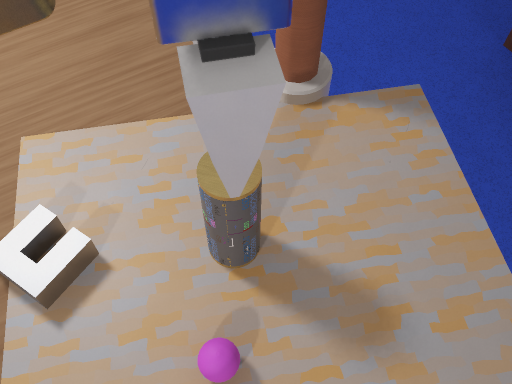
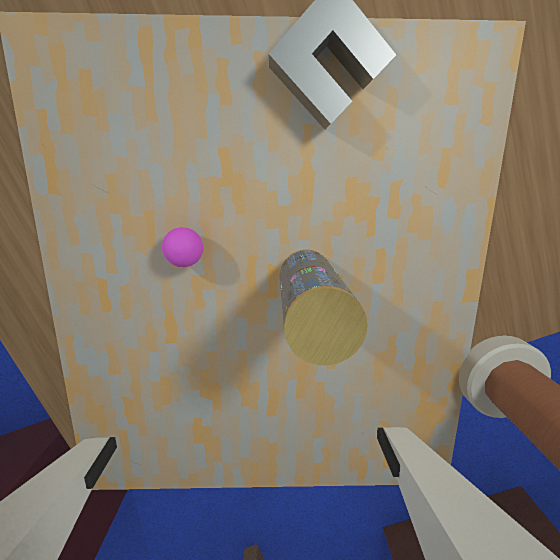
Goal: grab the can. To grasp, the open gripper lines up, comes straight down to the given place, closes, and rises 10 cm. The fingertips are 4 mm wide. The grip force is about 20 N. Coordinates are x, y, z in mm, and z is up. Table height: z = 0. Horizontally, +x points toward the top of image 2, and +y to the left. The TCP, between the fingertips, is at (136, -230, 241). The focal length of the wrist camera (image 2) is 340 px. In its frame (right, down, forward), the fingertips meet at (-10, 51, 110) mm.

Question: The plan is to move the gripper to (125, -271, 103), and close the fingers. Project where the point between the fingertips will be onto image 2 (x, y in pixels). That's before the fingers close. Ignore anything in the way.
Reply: (316, 313)

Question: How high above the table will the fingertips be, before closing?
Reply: 103 mm

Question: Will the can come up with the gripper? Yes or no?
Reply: Yes
